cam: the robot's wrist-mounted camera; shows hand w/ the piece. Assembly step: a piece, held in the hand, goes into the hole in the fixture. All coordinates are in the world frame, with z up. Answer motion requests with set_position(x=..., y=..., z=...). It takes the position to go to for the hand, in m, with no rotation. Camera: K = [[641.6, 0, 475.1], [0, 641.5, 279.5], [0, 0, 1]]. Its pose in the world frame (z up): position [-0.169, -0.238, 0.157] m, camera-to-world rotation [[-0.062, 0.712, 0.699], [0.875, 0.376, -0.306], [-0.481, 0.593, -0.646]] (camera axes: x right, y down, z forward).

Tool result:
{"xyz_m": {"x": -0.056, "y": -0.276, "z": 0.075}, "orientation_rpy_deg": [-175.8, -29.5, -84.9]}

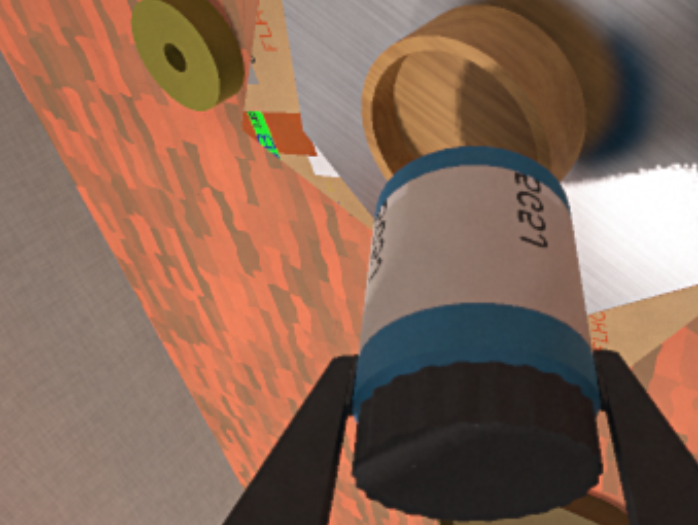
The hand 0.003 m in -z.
set_position(x=-0.056, y=-0.276, z=0.072)

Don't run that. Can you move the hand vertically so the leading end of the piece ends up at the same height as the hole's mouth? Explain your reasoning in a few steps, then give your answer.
Now at {"x": -0.056, "y": -0.276, "z": 0.075}
Move by {"x": 0.000, "y": 0.000, "z": -0.013}
x: -0.056 + 0.000 = -0.056
y: -0.276 + 0.000 = -0.276
z: 0.075 - 0.013 = 0.062
Final answer: set_position(x=-0.056, y=-0.276, z=0.062)
